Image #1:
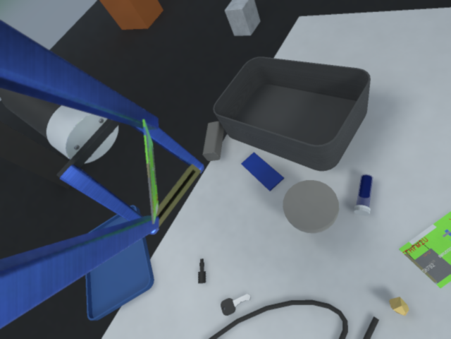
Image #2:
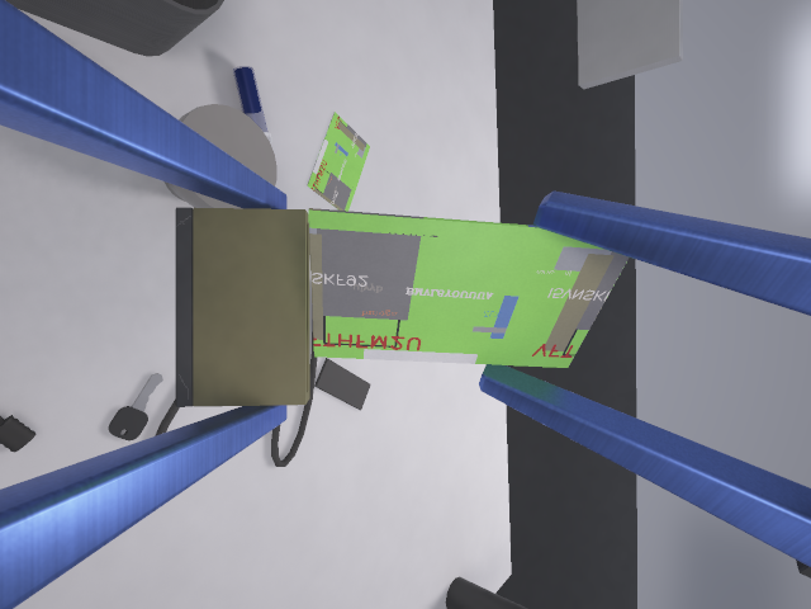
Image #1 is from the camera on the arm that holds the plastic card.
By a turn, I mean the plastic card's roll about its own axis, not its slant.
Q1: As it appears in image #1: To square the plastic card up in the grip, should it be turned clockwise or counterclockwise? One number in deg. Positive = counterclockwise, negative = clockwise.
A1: -5
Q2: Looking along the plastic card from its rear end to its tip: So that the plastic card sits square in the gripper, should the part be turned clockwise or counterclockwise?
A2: Clockwise
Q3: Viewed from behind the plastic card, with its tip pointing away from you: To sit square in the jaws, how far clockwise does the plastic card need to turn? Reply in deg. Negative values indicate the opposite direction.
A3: 5
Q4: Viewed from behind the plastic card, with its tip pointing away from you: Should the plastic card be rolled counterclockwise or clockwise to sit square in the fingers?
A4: Clockwise
